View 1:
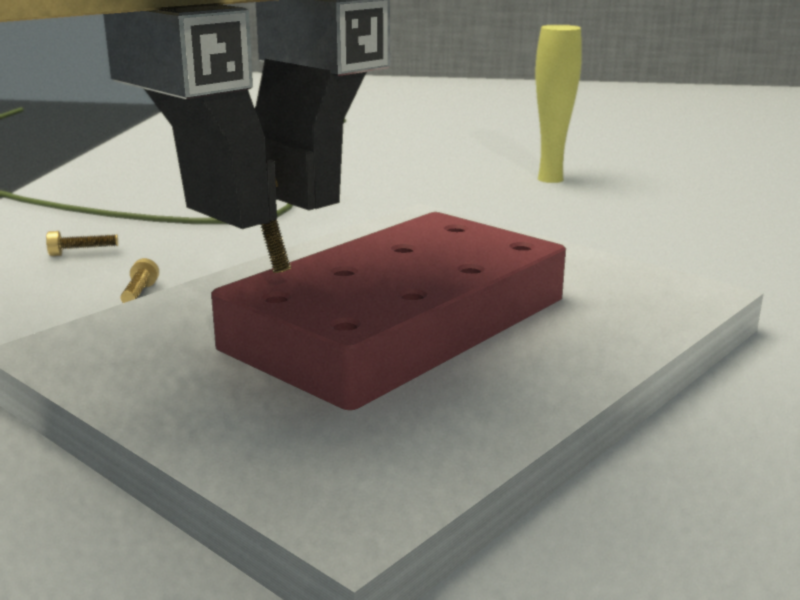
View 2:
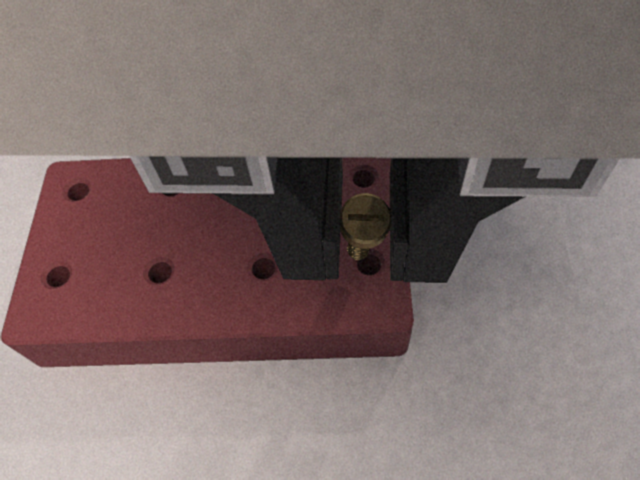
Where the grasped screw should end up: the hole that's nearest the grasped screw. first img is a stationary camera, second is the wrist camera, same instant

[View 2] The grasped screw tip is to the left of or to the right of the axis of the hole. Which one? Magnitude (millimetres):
Left, 2.5 mm
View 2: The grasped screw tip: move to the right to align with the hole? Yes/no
Yes
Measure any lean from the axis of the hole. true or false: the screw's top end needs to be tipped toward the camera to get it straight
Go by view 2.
false
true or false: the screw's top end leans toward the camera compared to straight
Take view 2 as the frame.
true
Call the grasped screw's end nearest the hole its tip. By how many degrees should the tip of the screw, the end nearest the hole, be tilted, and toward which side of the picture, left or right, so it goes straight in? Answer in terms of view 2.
3.6° to the right
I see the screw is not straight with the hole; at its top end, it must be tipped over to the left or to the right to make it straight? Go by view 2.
It must be tipped to the left.
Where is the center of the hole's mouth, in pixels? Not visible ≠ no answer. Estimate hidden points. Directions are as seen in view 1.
[276, 297]
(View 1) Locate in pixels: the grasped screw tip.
[282, 270]
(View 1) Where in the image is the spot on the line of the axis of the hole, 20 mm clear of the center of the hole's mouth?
[272, 222]
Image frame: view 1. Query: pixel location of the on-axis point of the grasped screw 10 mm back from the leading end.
[271, 232]
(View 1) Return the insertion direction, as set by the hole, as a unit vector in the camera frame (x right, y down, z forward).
[0.00, 0.92, 0.39]
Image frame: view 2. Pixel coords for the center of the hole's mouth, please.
[369, 262]
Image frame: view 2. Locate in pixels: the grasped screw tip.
[357, 249]
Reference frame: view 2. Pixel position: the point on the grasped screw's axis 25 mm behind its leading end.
[365, 217]
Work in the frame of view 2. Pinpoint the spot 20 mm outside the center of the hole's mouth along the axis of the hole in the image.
[370, 215]
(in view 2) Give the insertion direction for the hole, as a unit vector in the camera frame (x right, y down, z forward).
[0.06, 0.50, 0.87]
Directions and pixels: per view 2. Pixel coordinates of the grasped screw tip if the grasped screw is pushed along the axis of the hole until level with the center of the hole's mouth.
[358, 263]
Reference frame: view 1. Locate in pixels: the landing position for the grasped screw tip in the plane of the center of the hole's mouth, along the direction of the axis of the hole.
[283, 294]
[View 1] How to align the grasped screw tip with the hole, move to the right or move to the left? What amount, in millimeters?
Left, 1.9 mm
